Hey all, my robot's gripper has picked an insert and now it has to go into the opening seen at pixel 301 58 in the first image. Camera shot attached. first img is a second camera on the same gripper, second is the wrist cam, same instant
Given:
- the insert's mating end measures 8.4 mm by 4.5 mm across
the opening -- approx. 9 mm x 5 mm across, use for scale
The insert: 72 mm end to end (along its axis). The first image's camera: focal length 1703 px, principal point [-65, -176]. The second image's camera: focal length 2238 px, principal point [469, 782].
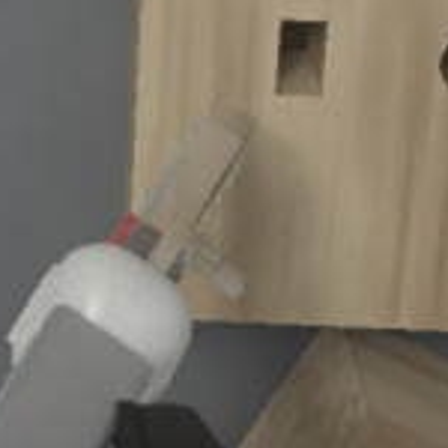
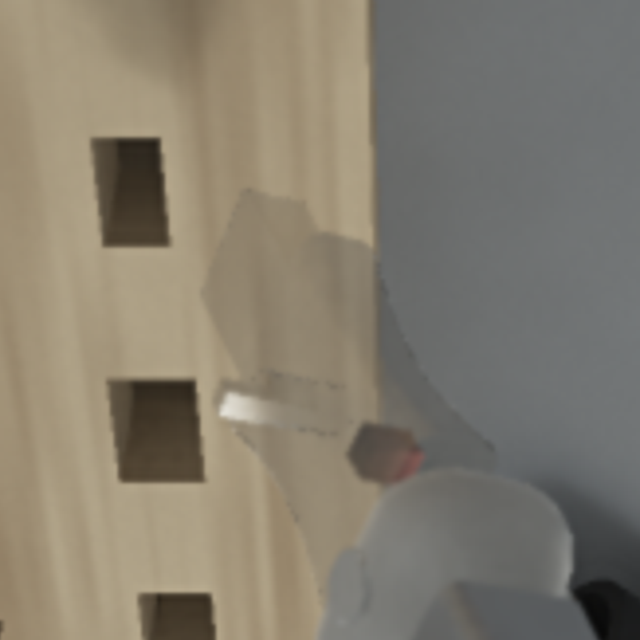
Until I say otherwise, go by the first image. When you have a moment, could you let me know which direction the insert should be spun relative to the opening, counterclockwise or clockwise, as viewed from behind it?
Counterclockwise
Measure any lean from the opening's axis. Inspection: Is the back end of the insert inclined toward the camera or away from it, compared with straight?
The back end is inclined 6° toward the camera.
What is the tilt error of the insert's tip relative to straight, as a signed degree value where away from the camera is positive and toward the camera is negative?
+6°
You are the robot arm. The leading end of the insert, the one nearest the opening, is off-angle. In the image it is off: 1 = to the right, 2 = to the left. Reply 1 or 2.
1
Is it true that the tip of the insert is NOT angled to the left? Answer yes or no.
yes
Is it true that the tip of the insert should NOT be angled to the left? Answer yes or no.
no
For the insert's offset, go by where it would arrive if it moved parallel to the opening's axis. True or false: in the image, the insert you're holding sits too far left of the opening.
True
